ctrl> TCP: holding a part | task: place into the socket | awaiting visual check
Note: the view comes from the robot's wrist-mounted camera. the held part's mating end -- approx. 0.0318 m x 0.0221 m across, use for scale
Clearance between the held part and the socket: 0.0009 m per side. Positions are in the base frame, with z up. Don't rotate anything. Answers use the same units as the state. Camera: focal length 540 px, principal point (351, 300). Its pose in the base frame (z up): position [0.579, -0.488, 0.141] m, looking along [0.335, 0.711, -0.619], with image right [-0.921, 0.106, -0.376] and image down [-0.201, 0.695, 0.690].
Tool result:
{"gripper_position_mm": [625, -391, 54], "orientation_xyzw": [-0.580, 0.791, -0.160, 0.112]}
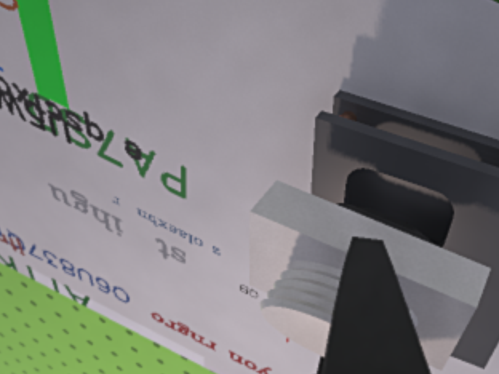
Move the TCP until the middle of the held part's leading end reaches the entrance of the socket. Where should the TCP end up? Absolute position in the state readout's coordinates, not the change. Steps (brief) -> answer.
Now at [625, -391, 54]
Move by [2, 2, -12]
x: 625 + 2 = 627
y: -391 + 2 = -389
z: 54 - 12 = 42
Answer: [627, -389, 42]

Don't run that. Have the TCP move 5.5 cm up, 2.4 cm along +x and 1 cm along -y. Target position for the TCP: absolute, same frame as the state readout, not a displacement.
[649, -401, 109]
